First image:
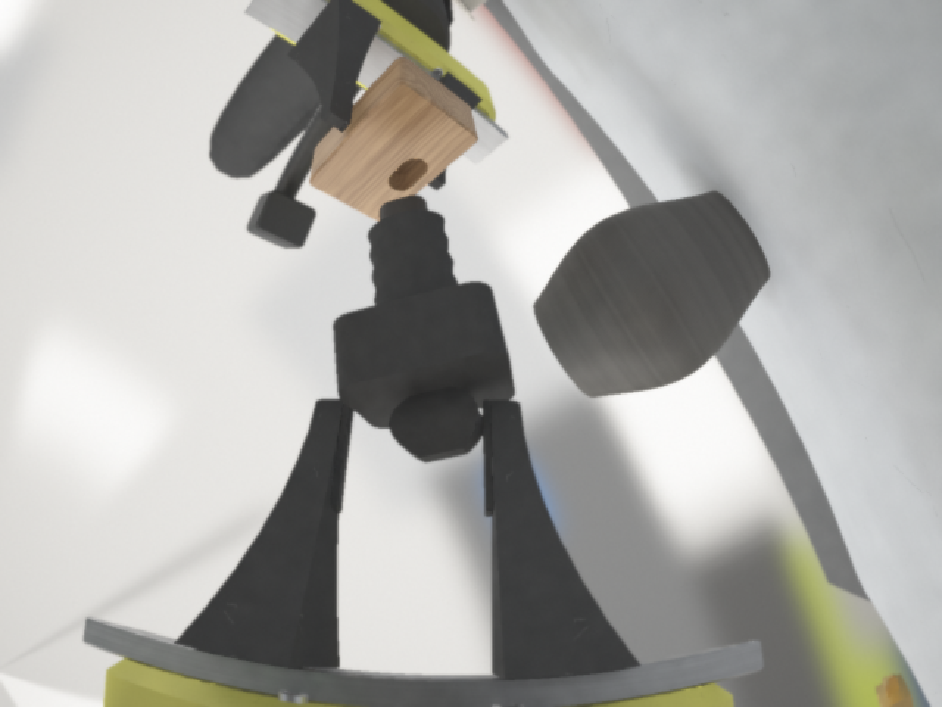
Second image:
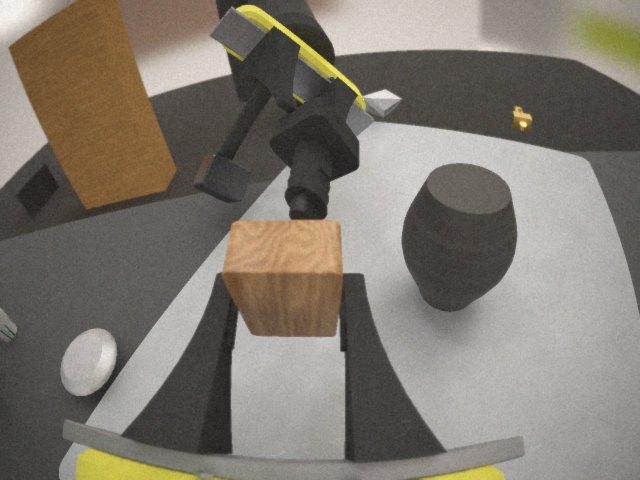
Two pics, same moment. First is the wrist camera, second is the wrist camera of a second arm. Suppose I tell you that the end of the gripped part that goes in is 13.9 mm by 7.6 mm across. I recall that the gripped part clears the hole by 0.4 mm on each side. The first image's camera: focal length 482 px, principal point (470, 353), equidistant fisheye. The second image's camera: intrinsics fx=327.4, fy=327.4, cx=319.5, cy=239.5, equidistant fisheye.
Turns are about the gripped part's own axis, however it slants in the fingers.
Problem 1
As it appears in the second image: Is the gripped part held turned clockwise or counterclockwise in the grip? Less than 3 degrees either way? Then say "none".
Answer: Clockwise

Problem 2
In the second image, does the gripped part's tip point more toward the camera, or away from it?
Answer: Toward

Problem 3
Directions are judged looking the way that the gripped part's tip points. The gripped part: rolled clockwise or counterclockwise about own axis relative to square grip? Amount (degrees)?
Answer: Counterclockwise, 9 degrees
